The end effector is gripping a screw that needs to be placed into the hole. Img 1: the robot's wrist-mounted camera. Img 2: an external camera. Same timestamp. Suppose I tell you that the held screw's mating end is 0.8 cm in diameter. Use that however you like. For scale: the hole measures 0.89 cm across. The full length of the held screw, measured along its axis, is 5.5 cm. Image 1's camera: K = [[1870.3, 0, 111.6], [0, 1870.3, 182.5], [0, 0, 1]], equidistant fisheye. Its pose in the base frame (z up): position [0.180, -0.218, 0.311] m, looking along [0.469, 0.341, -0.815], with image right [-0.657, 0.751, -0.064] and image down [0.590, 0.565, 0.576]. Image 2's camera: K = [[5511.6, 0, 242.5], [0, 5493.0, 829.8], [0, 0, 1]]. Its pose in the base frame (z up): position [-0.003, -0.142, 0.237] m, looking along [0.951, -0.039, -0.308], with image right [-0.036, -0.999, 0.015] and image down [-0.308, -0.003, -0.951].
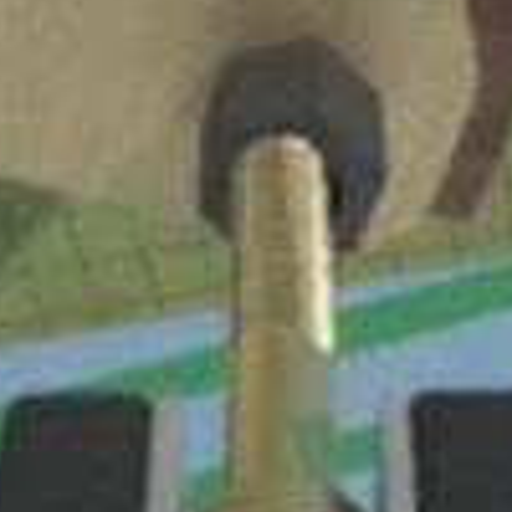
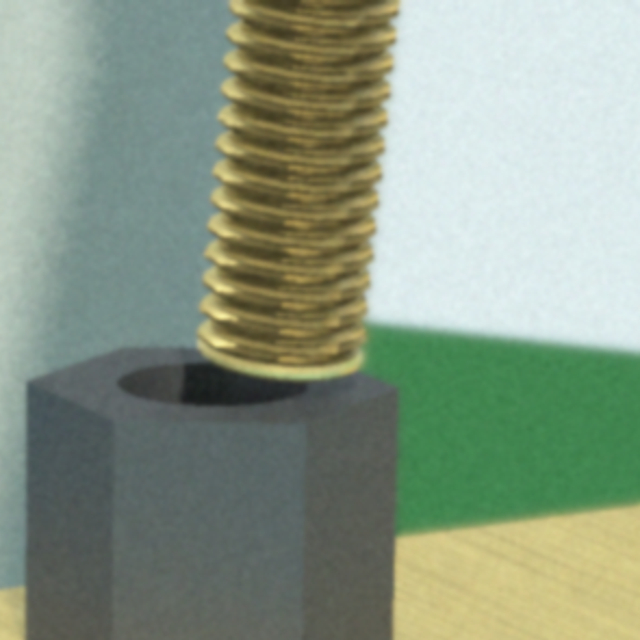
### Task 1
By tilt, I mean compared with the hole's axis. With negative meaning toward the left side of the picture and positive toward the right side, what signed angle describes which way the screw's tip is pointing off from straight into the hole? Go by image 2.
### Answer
-4.6°
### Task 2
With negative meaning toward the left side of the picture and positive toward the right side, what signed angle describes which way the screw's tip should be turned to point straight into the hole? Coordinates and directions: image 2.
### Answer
+4.6°
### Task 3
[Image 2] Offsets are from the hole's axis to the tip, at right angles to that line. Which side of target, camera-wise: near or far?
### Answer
Near.
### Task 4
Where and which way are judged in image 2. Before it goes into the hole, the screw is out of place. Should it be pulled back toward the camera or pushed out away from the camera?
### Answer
Pushed out
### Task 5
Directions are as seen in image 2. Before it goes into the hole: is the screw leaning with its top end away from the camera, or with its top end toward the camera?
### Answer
toward
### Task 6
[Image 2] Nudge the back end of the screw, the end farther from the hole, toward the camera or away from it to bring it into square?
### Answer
Away from it
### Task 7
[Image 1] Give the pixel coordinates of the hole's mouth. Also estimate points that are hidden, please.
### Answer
(292, 194)
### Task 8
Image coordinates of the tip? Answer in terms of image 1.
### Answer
(280, 175)
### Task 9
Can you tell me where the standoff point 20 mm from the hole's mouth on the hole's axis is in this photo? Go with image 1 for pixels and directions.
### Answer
(295, 342)
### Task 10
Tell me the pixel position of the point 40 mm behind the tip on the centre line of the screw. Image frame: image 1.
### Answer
(280, 462)
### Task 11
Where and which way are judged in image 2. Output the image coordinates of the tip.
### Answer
(279, 357)
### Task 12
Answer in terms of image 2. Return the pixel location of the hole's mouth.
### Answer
(212, 384)
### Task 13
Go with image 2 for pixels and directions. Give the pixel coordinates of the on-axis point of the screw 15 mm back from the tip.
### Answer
(312, 40)
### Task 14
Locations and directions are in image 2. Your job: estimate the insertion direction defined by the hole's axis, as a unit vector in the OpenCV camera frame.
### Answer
[-0.01, 0.95, 0.31]
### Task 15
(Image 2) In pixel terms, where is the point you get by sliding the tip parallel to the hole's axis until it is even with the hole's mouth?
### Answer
(279, 392)
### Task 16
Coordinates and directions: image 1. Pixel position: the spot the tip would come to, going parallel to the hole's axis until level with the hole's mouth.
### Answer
(279, 164)
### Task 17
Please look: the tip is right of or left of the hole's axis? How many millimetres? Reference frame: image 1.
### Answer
left, 1.0 mm
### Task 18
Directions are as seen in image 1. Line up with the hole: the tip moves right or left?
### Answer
right
